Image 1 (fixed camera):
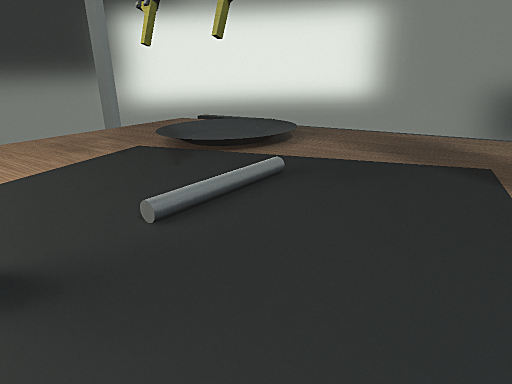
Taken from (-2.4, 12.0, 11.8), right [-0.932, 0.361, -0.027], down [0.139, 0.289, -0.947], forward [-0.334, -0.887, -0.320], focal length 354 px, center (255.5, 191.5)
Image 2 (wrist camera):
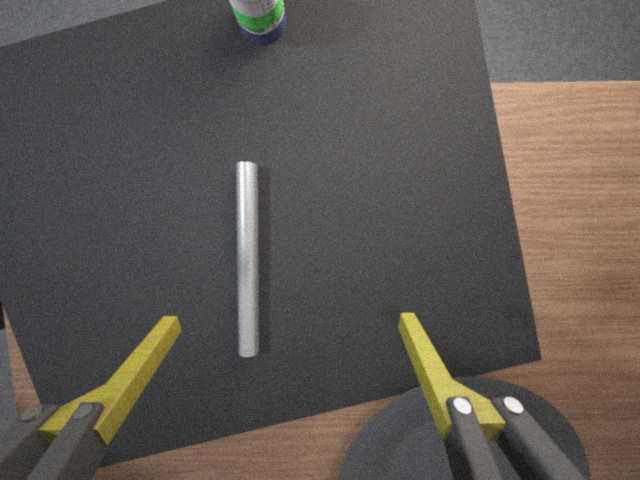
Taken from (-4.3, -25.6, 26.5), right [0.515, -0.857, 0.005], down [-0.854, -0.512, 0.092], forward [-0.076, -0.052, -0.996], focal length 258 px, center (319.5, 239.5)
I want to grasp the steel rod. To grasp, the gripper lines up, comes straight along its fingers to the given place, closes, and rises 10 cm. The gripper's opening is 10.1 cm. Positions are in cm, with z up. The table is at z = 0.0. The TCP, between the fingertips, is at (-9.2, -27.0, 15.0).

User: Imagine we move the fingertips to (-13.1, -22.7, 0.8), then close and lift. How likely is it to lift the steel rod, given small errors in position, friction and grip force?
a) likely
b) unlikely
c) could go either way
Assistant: a

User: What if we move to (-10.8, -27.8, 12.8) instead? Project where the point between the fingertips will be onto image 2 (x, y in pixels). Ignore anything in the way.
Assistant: (292, 337)

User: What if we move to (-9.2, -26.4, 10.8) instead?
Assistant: (289, 289)
